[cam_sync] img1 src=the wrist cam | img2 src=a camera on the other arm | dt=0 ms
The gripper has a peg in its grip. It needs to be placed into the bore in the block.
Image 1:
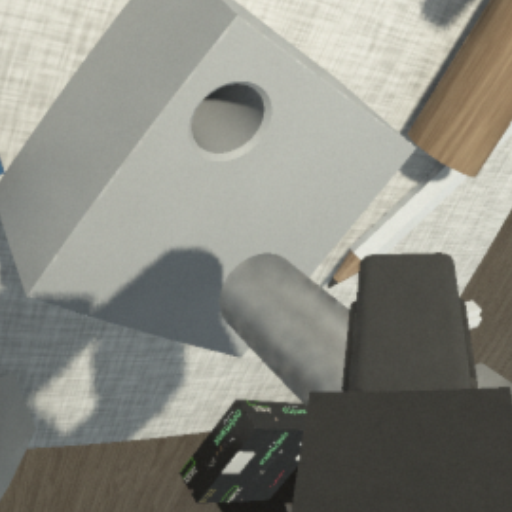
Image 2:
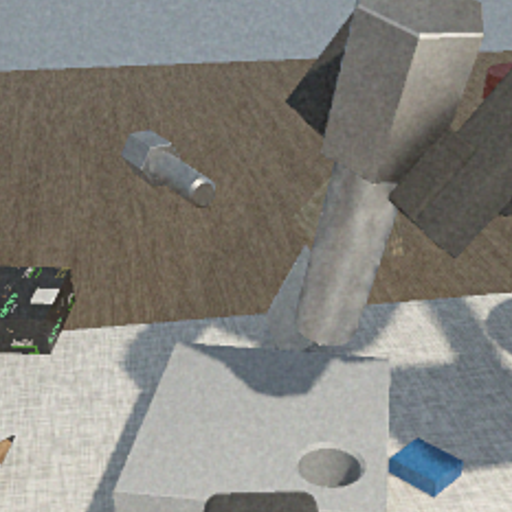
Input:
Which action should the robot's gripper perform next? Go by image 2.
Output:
Tilt the peg's tail end 10 degrees to the left and 12 degrees away from the viewer, pivoting on its leading end. Shift the peg 4 mm to the right and 19 mm toward the viewer. Then push it straight in.
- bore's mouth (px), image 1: [231, 122]
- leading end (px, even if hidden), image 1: [254, 289]
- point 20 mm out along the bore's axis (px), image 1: [276, 176]
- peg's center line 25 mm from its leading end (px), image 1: [325, 353]
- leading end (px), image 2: [323, 328]
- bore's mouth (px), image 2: [329, 464]
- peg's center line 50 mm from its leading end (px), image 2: [375, 157]
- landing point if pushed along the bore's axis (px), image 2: [317, 420]
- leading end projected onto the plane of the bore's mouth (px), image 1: [192, 199]
